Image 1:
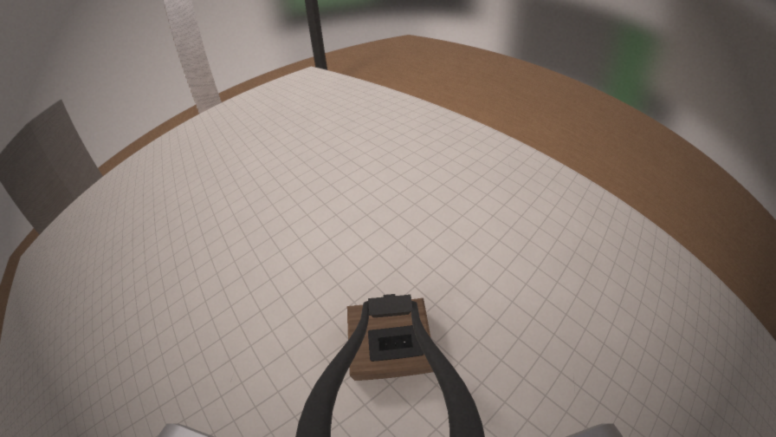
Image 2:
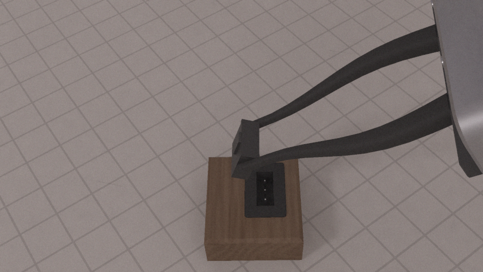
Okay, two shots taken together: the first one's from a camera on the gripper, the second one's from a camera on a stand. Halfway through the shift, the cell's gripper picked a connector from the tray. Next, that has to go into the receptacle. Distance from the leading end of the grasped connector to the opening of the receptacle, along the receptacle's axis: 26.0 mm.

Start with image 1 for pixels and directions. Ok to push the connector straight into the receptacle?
Not yet. Swing the connector's back end 18° away from the camera, pivoting on its lower end. Move the connector 0.7 mm right and 12.6 mm toward the camera. Then slide it straight in.
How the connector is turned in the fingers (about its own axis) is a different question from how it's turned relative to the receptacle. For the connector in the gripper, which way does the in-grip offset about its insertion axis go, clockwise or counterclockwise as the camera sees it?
counterclockwise
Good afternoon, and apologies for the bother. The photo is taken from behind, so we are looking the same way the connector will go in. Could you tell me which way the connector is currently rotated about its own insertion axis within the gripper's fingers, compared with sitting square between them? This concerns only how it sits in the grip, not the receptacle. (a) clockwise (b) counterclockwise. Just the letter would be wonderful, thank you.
b
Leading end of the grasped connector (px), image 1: (390, 309)
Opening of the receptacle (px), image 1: (395, 342)
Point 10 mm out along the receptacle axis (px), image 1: (394, 337)
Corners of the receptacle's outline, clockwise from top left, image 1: (377, 337), (411, 333), (413, 347), (379, 351)
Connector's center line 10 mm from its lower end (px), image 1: (390, 307)
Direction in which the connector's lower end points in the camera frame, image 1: [0.00, 0.43, 0.90]
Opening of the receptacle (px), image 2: (264, 188)
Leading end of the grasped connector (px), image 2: (239, 161)
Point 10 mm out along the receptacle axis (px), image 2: (264, 178)
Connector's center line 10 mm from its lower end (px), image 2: (245, 150)
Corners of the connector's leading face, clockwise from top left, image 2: (232, 143), (248, 146), (247, 180), (230, 177)
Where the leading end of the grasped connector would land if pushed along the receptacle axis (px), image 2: (241, 189)
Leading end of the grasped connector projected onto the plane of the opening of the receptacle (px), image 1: (392, 325)
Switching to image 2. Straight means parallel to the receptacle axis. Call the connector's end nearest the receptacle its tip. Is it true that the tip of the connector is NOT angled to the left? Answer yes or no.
no
